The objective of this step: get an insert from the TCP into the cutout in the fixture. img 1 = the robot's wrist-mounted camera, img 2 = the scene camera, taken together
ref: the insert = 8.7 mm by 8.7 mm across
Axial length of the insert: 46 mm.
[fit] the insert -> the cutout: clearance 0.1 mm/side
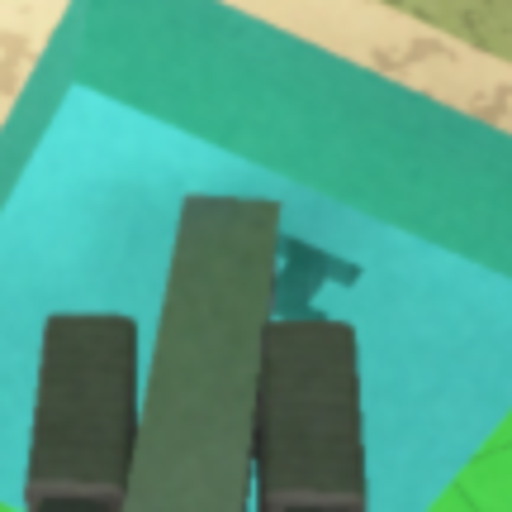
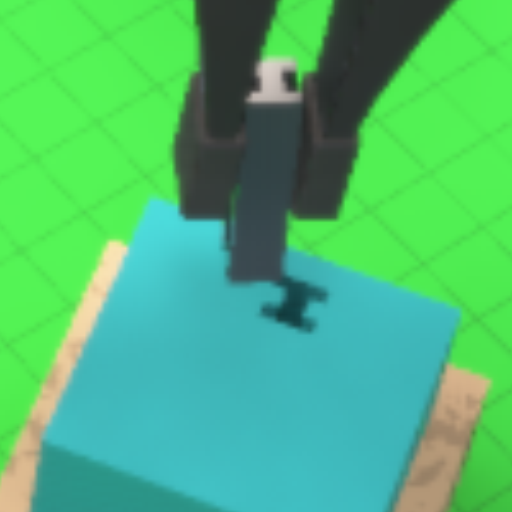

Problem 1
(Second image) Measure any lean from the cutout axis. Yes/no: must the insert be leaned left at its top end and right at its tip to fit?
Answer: no
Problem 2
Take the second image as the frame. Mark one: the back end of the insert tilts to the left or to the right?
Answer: left
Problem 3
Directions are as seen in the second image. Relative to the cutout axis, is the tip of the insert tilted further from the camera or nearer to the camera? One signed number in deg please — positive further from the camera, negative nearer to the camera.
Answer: -1
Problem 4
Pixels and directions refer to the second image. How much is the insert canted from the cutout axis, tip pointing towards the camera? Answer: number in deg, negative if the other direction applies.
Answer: 1
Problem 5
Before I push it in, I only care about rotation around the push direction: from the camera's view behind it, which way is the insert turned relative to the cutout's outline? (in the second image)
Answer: Counterclockwise
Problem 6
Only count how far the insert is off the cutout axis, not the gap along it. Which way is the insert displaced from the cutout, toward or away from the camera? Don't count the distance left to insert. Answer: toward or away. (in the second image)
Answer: away
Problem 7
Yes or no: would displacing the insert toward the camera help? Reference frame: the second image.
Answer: Yes
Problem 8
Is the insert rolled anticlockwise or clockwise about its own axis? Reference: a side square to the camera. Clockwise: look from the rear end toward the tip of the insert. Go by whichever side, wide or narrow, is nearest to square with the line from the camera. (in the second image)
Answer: anticlockwise
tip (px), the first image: [231, 235]
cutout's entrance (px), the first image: [298, 283]
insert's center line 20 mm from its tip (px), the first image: [209, 374]
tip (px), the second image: [251, 261]
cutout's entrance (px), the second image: [294, 303]
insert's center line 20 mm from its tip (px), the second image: [259, 184]
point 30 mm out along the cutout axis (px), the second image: [320, 191]
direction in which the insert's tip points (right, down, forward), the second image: [-0.02, 0.70, 0.71]
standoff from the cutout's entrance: 2.0 mm
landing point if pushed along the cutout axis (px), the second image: [249, 268]
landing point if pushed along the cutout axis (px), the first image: [232, 222]
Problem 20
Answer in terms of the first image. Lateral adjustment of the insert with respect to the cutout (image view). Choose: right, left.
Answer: Right
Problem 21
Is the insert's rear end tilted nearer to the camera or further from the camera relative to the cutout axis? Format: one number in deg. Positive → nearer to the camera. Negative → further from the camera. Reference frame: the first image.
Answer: 2
